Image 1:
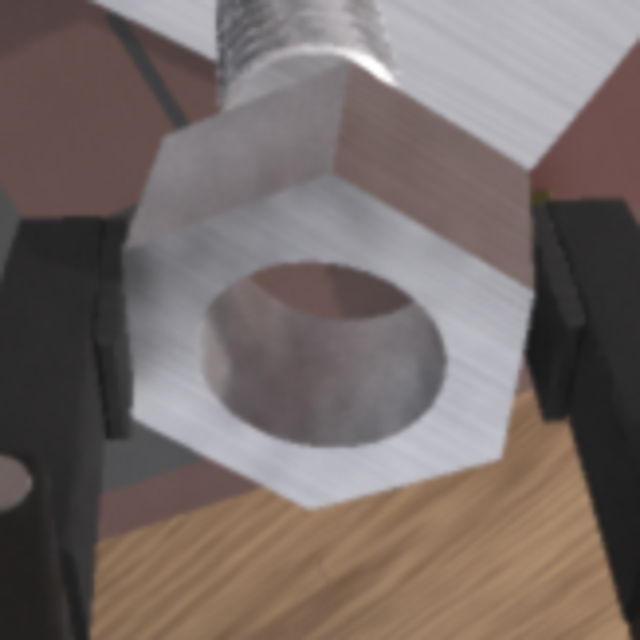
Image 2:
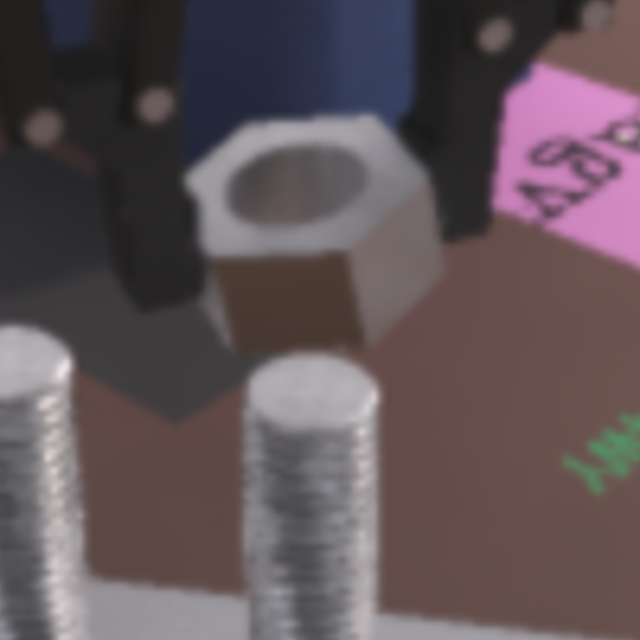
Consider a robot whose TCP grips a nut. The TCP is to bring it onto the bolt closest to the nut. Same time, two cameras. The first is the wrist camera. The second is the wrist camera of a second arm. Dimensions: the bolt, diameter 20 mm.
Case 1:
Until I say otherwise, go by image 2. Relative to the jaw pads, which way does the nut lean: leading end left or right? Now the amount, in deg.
Right, 10°
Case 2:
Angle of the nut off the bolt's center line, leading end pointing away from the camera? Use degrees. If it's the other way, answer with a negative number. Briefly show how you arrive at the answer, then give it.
If it were straight, the nut would be seen about 57° from end-on
It's seen about 54° from end-on
Its back end leans 57 - 54 = 3° closer to the camera, so its leading end points farther from the camera
Answer: 3
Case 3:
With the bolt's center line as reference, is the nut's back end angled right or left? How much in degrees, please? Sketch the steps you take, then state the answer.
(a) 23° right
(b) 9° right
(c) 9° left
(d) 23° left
Leading end at [316, 281]
10 mm back along its center line: [303, 224]
If it were straight, that would be at [315, 221]
The difference has a component of 11.8 px left
At about 7.19 px/mm, that's 11.8 / 7.19 = 1.6 mm
Its back end leans asin(1.6 / 10) = 9° that way, so its leading end points right
Answer: c
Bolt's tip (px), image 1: [313, 129]
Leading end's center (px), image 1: [340, 235]
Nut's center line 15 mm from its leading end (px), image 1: [323, 344]
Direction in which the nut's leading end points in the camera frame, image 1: [0.19, -0.58, 0.79]
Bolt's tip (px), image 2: [310, 390]
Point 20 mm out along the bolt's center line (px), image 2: [309, 274]
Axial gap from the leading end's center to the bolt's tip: 18.3 mm
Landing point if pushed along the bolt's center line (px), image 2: [316, 387]
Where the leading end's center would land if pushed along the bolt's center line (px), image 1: [324, 127]
